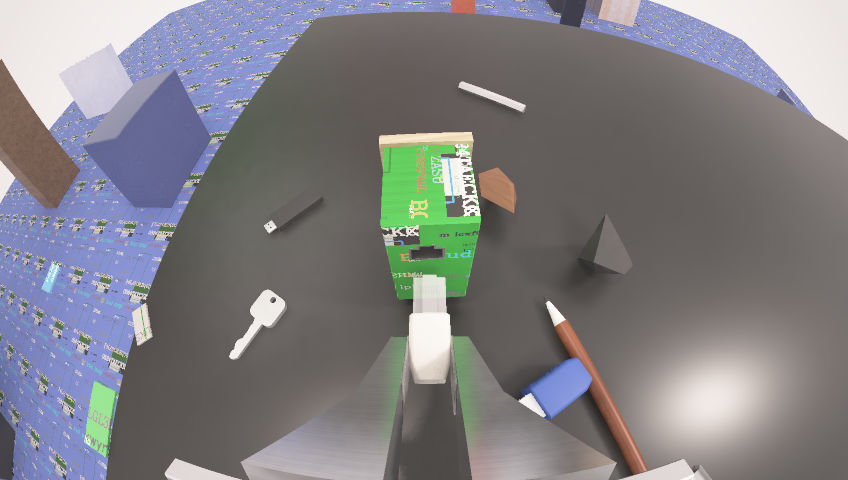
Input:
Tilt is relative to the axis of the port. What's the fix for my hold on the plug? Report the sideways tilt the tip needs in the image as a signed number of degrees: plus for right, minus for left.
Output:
-2°

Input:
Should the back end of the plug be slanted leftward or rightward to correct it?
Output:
It should be slanted rightward.

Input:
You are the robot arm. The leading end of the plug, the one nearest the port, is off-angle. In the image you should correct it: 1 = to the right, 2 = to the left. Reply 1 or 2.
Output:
2

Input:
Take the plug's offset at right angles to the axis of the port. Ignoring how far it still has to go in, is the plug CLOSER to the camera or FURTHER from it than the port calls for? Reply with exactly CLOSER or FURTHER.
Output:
FURTHER
